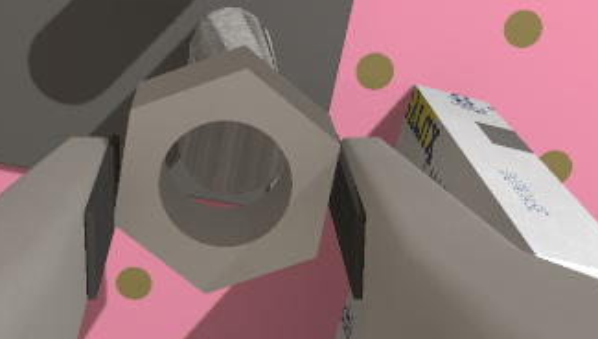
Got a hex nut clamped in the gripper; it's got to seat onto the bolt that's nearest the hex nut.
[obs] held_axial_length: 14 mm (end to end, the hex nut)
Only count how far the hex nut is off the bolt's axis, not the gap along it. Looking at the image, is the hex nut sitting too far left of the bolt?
Yes

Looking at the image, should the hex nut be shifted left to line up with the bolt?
No
